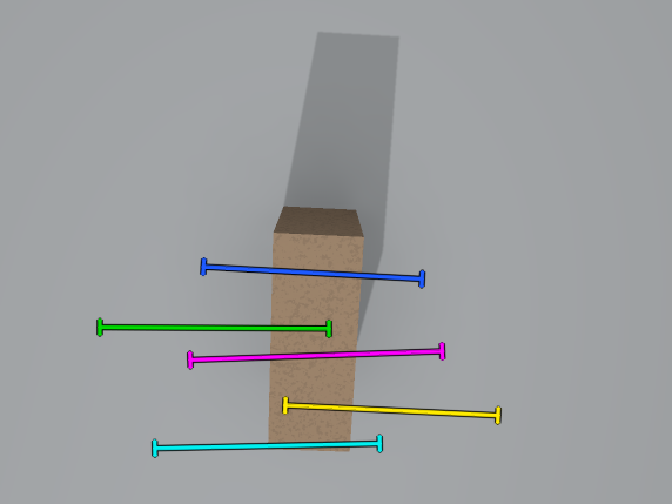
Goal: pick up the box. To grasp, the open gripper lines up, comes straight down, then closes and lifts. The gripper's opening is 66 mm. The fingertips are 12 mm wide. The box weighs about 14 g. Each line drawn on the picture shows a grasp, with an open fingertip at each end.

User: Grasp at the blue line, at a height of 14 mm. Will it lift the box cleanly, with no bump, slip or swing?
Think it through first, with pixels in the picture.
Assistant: Open fingertips: (203, 266) and (422, 279)
Way in: clear.
The fingers overlap it by 27 mm from their tips.
Width at the pads: 22 mm
Once gripped, the pads press on it head-on.
Weight: about 14 g
Center of mass: (314, 322), 13 mm horizontally from the middle of where it's gripped
The pads can hold that.
Answer: Yes.
